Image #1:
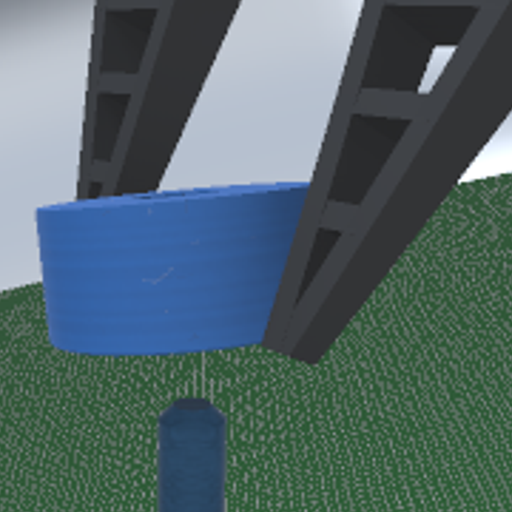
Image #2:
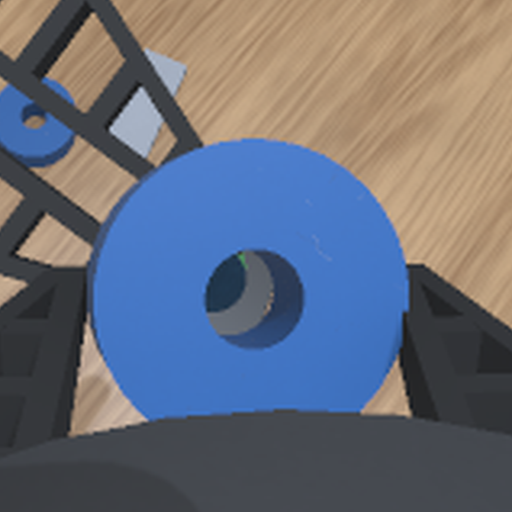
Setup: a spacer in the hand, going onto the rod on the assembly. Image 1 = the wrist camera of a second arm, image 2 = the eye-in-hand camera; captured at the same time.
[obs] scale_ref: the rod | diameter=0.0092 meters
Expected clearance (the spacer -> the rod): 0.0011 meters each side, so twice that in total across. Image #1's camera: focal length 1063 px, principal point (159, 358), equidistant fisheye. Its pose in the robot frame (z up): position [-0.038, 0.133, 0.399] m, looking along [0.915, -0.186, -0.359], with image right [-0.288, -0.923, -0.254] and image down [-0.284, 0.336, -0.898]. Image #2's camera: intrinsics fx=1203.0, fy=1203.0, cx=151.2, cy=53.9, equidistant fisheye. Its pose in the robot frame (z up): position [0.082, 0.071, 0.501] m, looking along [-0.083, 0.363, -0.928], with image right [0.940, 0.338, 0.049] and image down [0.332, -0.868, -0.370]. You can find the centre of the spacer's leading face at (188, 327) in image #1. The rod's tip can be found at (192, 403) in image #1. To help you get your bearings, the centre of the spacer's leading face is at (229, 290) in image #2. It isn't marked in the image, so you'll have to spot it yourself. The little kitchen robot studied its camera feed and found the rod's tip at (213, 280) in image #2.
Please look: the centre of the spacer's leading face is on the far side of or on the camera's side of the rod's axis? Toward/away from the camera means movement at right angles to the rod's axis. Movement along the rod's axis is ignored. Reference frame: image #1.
Far side
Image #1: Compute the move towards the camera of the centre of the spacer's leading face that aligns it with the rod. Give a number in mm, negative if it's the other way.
2.0
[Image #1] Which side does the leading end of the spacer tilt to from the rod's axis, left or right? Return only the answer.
Right
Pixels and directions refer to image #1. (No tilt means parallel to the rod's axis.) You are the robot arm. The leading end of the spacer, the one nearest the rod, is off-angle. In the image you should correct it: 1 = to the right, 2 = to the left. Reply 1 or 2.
2
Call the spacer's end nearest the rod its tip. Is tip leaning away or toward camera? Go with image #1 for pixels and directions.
toward
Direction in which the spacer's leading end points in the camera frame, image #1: [0.09, 0.98, 0.19]
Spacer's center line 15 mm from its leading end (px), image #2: (251, 298)
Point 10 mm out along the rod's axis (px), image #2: (213, 284)
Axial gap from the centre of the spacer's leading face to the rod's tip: 9.8 mm
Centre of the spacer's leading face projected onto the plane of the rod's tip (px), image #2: (227, 285)
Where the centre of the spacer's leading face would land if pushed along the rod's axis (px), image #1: (187, 398)
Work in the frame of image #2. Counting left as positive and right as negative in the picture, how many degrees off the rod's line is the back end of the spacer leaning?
-8.4°
